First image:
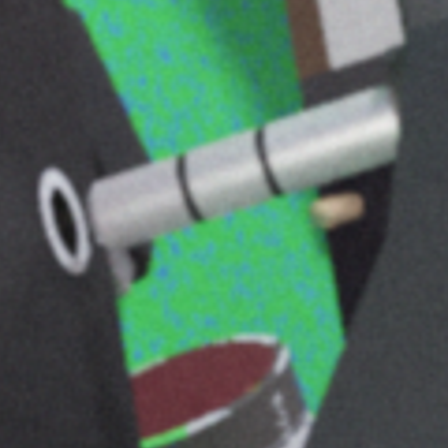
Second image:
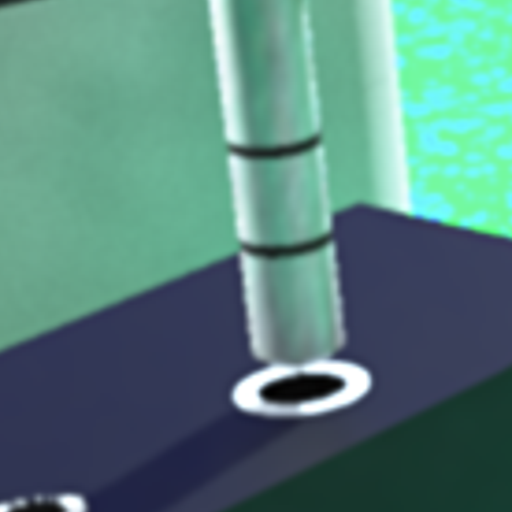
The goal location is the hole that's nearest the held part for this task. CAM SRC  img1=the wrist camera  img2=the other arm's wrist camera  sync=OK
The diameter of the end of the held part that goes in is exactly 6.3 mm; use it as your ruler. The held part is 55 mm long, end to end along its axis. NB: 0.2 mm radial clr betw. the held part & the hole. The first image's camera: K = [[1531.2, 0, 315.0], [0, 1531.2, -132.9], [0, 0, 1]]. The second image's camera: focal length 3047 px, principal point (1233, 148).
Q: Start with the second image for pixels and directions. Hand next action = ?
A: Shift the held part 1 mm farther from the camera. Then push it straight in.

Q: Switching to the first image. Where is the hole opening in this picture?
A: (64, 221)

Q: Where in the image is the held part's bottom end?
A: (97, 219)

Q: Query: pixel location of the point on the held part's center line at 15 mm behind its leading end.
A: (251, 168)

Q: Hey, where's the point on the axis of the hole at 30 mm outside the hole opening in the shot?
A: (376, 118)

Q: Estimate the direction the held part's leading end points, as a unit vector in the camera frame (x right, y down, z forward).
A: [-0.94, 0.33, 0.12]

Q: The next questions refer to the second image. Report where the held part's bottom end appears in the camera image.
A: (300, 357)

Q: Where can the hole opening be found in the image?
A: (302, 388)

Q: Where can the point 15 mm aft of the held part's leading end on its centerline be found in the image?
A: (277, 165)

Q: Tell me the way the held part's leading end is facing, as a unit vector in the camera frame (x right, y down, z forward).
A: [0.01, 0.95, 0.32]

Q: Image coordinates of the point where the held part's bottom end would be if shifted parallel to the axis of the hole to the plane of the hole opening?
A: (304, 392)

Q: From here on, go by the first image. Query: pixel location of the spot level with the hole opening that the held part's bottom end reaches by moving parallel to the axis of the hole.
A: (68, 228)
